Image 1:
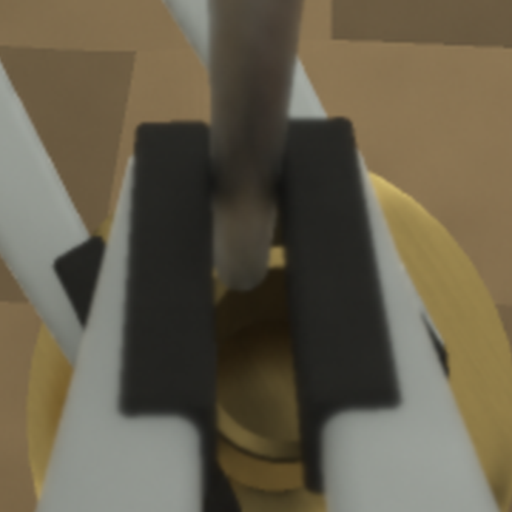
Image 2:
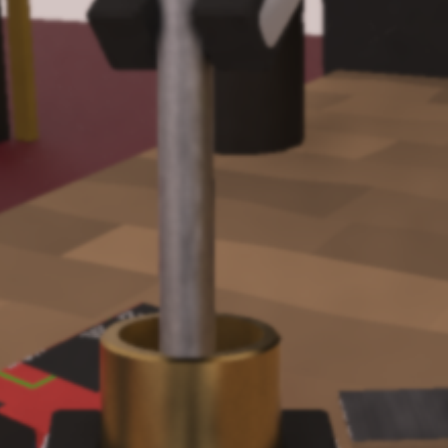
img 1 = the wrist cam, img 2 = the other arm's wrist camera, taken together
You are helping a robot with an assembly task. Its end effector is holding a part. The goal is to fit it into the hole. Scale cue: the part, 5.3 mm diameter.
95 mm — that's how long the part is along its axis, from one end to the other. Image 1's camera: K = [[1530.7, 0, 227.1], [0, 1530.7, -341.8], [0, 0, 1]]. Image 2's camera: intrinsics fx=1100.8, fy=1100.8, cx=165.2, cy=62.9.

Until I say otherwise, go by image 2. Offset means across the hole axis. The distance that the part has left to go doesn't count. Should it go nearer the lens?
No
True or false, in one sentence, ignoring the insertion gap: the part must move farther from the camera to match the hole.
True, it must move farther from the camera.
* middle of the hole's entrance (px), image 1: [283, 351]
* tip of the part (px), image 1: [241, 261]
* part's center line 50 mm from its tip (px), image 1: [249, 110]
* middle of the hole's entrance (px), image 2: [190, 332]
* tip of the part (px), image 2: [187, 349]
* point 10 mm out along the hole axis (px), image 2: [189, 236]
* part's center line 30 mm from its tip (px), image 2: [185, 35]
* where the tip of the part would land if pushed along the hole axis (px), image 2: [187, 357]
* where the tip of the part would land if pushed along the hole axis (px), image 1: [241, 262]
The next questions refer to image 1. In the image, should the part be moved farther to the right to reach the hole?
Yes
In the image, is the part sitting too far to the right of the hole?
No
